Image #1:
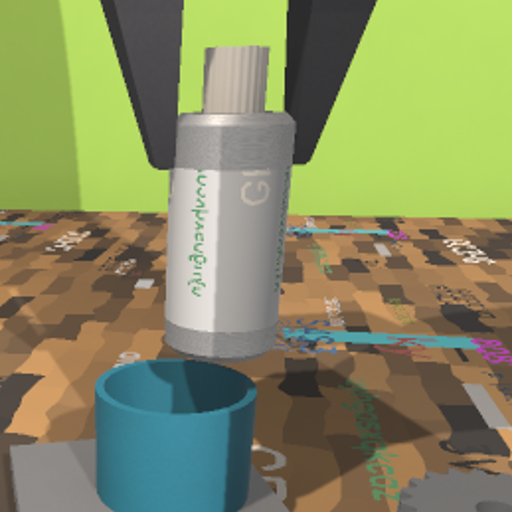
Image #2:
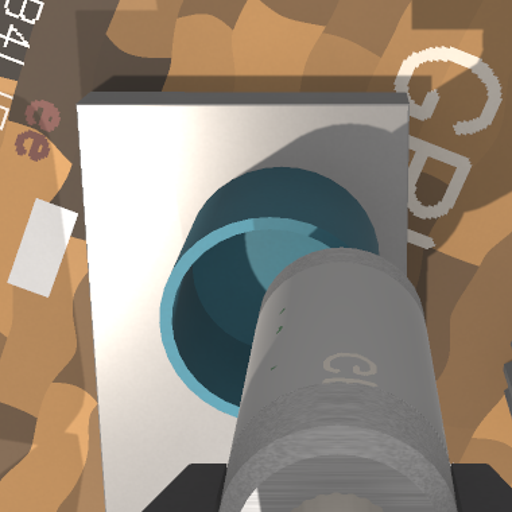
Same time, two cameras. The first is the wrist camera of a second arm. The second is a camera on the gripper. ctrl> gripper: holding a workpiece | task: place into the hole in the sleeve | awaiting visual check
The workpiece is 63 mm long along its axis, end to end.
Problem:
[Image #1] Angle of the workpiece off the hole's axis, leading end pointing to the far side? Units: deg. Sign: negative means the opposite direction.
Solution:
0

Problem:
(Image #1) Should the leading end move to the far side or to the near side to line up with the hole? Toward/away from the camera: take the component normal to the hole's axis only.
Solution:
near side

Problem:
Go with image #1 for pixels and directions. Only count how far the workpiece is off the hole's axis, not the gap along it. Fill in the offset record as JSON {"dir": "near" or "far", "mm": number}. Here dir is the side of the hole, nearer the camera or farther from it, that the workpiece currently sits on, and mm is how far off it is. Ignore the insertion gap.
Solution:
{"dir": "far", "mm": 7.7}

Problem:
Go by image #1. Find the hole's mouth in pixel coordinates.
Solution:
(175, 385)

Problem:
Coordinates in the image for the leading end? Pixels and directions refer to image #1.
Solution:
(218, 347)

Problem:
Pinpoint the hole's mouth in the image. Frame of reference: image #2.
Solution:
(272, 323)

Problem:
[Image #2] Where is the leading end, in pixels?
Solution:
(341, 318)

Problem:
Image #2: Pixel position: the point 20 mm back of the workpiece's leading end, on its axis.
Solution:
(340, 386)

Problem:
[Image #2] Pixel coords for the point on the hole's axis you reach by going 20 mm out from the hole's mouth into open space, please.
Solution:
(260, 388)

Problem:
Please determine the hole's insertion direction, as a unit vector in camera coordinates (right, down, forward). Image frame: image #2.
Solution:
[0.00, -0.24, 0.97]

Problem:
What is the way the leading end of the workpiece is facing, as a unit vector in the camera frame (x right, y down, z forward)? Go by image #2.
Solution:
[0.00, -0.24, 0.97]

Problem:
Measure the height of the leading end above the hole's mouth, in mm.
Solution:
7.0

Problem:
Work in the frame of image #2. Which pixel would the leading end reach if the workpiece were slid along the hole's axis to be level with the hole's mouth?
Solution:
(341, 299)

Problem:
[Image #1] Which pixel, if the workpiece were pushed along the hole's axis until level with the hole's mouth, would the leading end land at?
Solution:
(217, 375)

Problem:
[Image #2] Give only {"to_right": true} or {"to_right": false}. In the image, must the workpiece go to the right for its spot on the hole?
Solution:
{"to_right": false}
